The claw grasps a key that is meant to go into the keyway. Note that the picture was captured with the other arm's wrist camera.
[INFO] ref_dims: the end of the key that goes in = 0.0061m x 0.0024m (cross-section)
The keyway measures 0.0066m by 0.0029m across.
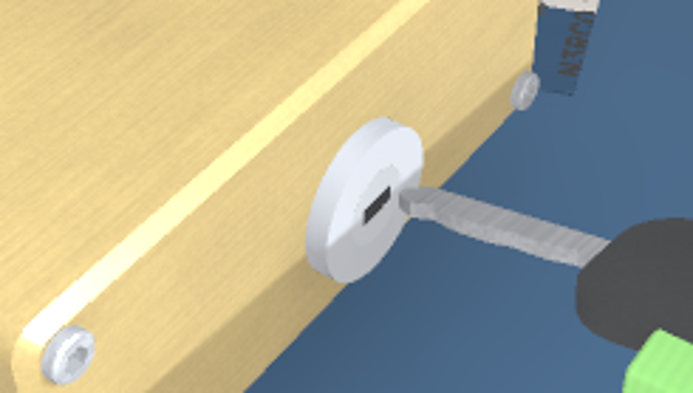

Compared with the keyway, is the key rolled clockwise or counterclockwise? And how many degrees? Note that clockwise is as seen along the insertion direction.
Hard to tell from this view: probably between 18° clockwise and 12° counterclockwise. I'd look again from closer, or from another side.
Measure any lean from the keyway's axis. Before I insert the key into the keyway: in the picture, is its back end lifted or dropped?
Lifted
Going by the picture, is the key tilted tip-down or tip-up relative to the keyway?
tip-down
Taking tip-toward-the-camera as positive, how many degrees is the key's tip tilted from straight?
-9 degrees
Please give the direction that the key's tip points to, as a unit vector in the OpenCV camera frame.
[-0.82, -0.26, 0.51]
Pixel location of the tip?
(402, 197)
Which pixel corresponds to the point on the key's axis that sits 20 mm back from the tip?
(525, 236)
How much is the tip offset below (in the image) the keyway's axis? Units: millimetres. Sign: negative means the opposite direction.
-2.6
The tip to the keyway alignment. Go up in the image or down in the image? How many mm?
2.6 mm down
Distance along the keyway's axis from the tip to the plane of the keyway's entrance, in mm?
2.9 mm
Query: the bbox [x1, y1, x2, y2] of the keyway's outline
[362, 185, 389, 226]
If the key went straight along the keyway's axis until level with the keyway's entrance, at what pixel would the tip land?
(385, 189)
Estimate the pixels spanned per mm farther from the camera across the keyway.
2.9
